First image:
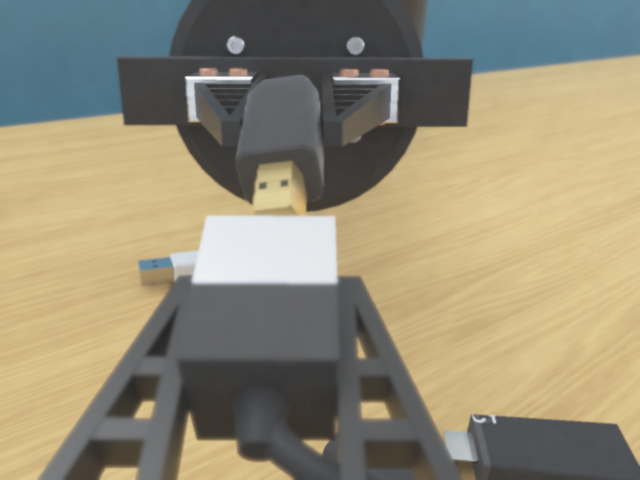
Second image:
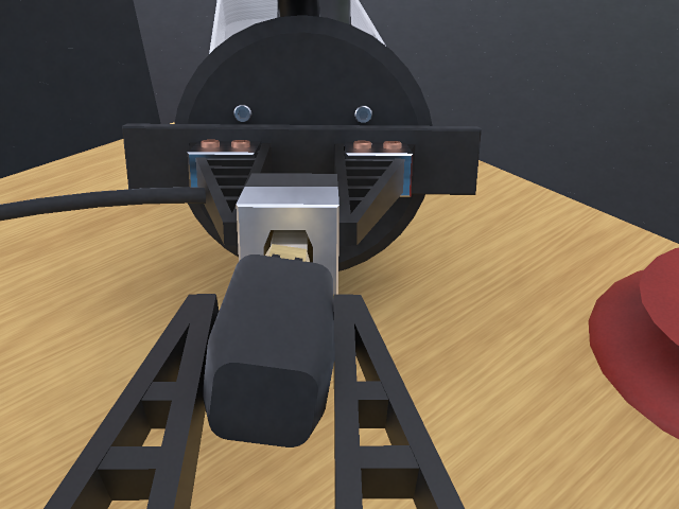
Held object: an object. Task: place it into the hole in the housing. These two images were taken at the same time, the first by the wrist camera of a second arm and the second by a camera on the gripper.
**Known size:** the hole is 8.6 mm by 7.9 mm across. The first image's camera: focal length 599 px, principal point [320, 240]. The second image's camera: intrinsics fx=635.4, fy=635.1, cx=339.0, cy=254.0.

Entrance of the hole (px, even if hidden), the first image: [273, 258]
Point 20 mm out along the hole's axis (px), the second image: [280, 297]
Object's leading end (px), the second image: [286, 266]
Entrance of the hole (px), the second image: [288, 251]
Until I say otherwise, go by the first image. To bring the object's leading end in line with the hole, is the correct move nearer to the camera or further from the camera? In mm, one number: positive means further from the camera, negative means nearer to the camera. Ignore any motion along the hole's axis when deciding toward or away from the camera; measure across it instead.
0.0
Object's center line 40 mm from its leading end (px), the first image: [286, 98]
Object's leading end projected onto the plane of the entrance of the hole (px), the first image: [273, 258]
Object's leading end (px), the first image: [276, 225]
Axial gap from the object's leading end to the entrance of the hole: 7.5 mm
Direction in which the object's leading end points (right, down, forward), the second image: [-0.02, -0.34, 0.94]
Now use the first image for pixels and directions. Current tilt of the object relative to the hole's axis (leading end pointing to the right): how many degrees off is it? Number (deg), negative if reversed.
0
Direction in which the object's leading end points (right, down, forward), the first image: [0.00, 0.67, -0.74]
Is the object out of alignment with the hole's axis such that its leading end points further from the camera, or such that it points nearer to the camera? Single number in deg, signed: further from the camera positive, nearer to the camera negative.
0
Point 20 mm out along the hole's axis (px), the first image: [280, 177]
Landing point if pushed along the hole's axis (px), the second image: [288, 251]
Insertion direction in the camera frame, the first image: [0.00, 0.67, -0.74]
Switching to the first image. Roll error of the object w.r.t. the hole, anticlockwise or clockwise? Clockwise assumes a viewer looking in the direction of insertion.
Clockwise
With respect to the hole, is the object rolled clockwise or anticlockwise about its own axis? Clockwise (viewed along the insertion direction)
Clockwise
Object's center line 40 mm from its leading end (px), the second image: [263, 404]
